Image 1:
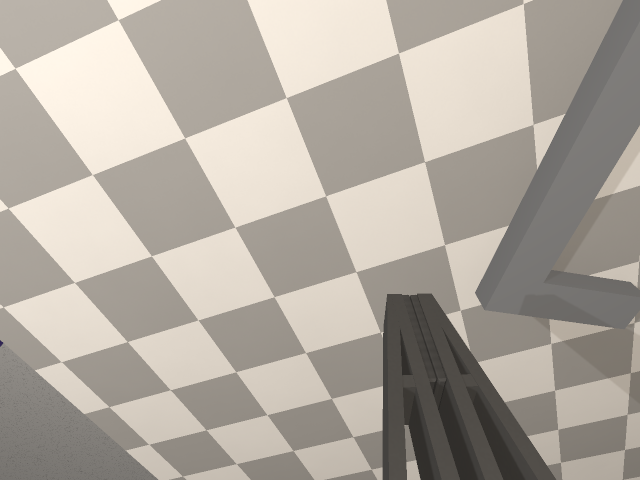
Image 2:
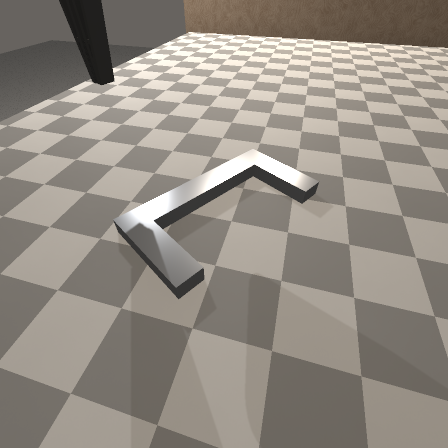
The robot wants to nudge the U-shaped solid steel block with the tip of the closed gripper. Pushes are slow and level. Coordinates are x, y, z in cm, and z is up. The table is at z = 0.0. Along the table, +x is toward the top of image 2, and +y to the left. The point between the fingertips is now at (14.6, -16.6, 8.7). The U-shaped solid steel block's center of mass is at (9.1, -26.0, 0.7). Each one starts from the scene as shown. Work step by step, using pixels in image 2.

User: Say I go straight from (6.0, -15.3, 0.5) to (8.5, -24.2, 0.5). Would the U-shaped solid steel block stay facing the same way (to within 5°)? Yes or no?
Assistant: Center of mass: (215, 198)
Path: (85, 223) to (194, 204)
Looking along the push, its line passes 0.1 cm right of the center of mass.
The fingertip meets that side 62° from head-on, so it slides along it, and the force ends up right of the center of mass.
That turns it counterclockwise.
Answer: No

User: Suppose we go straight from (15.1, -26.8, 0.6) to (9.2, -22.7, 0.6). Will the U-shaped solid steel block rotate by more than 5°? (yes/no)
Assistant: Center of mass: (215, 198)
Path: (224, 163) to (179, 198)
Looking along the push, its line passes 2.8 cm right of the center of mass.
The fingertip meets that side 79° from head-on, so it slides along it, and the force ends up near the center of mass.
Answer: no
